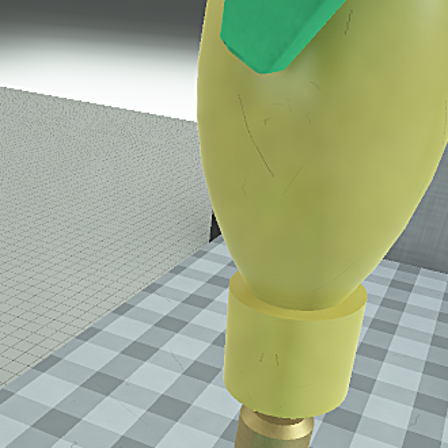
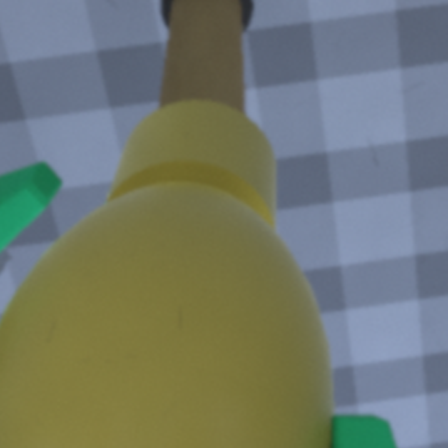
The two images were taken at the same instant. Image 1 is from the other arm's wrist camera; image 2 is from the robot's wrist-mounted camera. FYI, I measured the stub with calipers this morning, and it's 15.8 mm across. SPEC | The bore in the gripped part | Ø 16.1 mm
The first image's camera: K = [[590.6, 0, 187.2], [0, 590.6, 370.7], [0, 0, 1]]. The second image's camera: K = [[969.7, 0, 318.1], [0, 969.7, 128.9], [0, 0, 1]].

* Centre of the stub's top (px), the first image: (278, 408)
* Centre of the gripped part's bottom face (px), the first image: (284, 380)
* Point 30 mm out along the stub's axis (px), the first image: (306, 275)
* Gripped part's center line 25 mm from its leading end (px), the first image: (300, 266)
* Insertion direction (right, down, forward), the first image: [-0.09, 0.84, 0.54]
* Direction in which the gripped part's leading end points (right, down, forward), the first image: [-0.02, 0.83, 0.56]
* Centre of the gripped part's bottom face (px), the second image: (199, 170)
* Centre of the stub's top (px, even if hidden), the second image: (200, 149)
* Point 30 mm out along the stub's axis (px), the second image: (195, 252)
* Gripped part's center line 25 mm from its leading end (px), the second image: (184, 254)
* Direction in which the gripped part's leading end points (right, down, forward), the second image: [-0.03, -0.43, 0.90]
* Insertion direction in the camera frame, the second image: [-0.09, -0.47, 0.88]
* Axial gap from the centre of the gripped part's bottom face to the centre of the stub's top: 6.9 mm
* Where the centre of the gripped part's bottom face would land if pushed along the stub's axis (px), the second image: (200, 149)
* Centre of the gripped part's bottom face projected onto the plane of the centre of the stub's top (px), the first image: (278, 408)

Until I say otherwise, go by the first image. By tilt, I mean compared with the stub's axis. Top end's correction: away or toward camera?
away

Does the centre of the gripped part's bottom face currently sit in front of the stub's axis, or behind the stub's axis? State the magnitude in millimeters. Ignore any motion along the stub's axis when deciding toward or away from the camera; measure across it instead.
0.0 mm

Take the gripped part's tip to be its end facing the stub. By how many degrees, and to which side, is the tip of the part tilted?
3° to the right

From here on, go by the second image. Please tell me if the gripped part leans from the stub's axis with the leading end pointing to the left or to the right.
Right

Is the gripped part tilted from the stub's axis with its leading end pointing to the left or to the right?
Right
